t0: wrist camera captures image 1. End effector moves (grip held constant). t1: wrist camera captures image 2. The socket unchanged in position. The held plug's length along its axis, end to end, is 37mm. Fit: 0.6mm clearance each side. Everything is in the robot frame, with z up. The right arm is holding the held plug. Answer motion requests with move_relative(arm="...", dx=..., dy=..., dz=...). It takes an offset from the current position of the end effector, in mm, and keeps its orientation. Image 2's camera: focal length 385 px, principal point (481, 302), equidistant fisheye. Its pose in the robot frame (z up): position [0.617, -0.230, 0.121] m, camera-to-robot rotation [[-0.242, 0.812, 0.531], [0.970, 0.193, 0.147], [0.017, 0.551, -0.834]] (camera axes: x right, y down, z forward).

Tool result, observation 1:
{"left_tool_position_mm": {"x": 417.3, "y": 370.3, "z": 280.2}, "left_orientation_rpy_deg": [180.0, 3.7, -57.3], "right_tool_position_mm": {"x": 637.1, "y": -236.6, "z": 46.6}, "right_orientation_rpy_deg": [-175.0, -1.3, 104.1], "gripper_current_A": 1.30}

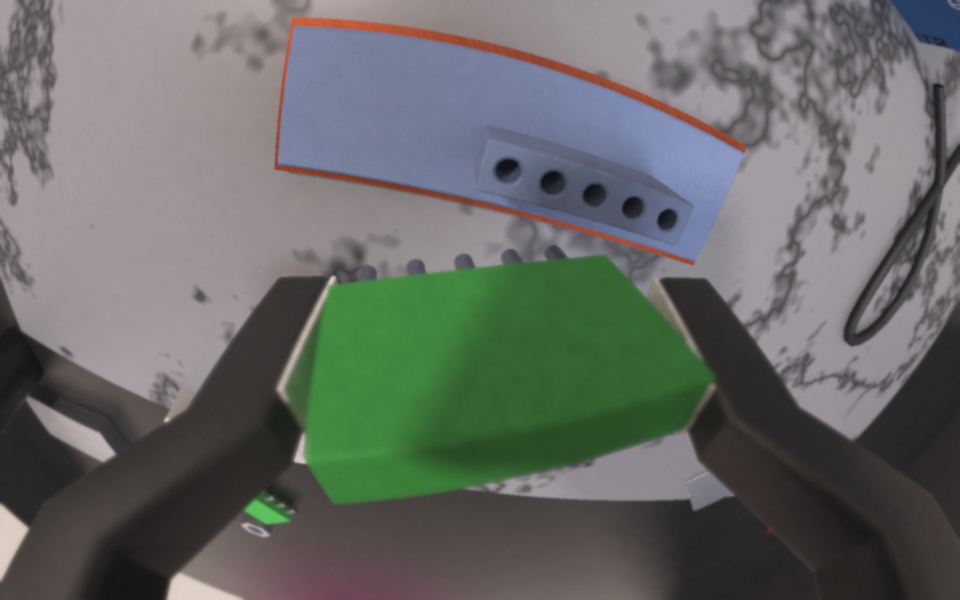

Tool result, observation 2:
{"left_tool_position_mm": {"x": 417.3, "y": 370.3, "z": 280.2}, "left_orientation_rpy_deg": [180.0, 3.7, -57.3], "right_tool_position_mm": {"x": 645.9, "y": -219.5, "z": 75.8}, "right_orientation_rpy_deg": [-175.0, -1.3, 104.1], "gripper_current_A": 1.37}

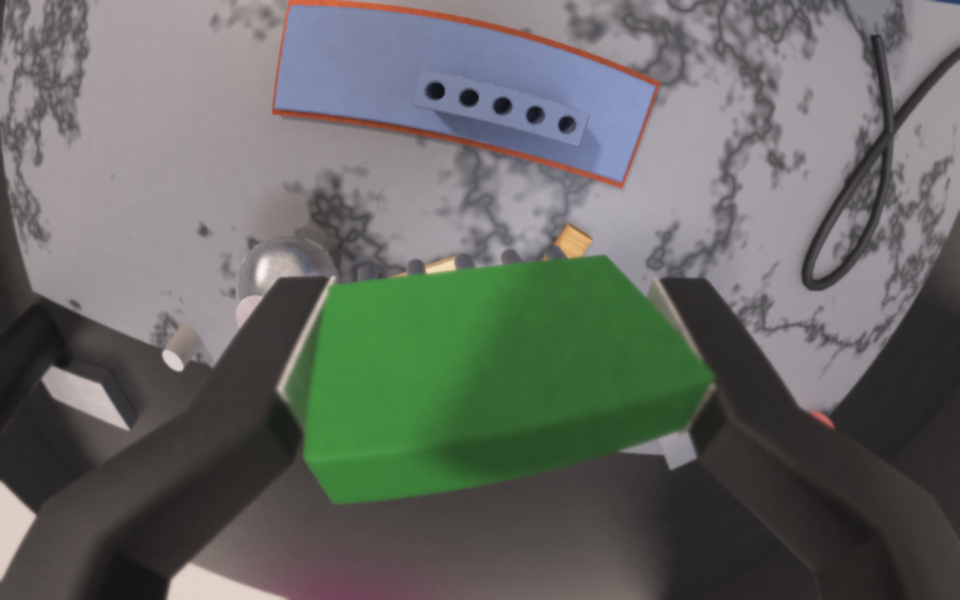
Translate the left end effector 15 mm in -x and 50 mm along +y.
move_relative(arm="left", dx=-15.0, dy=50.0, dz=0.0)
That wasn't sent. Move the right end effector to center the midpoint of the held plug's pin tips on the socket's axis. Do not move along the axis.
move_relative(arm="right", dx=-24.0, dy=2.9, dz=0.0)
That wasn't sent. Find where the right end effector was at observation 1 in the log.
{"x": 637.1, "y": -236.6, "z": 46.6}
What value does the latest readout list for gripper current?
1.37 A
